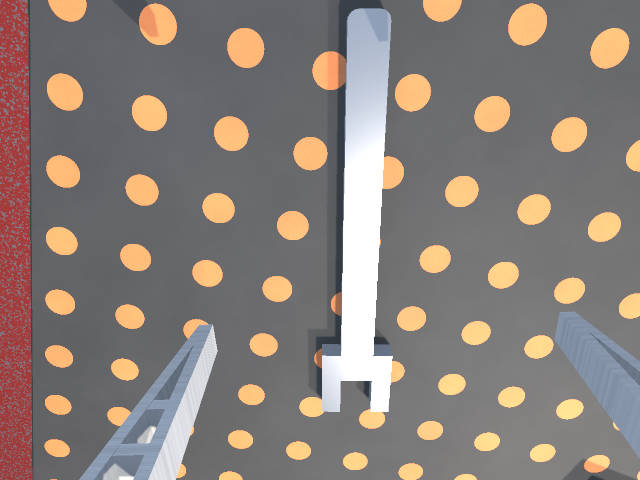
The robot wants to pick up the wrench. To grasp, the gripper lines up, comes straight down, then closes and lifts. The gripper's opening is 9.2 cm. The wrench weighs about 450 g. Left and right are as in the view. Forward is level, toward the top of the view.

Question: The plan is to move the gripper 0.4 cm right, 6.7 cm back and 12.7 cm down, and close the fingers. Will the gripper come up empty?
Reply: No

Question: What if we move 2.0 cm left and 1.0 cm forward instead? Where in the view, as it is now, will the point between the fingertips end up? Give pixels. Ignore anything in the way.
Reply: [309, 298]

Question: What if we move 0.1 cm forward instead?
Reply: [386, 328]
